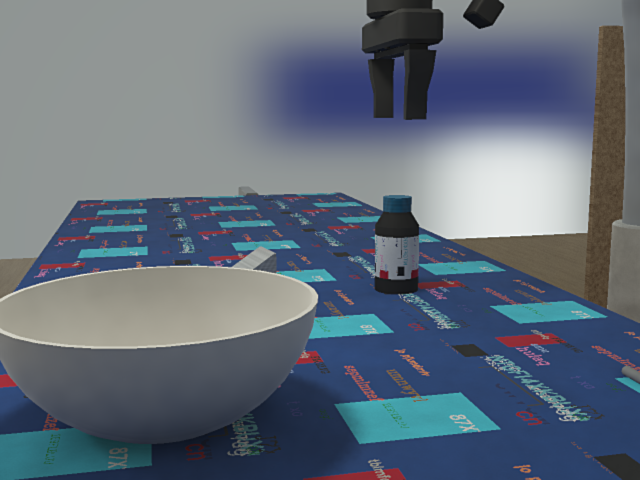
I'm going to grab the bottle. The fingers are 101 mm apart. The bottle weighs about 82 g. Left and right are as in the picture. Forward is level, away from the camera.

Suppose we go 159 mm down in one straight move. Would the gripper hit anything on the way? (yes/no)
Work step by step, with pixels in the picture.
Path of the gripper's tip: (398, 118) to (396, 280)
Height above the table: 169 mm to 10 mm
After 135 mm, the body of the gripper hits the bottle at (391, 198).
Answer: yes
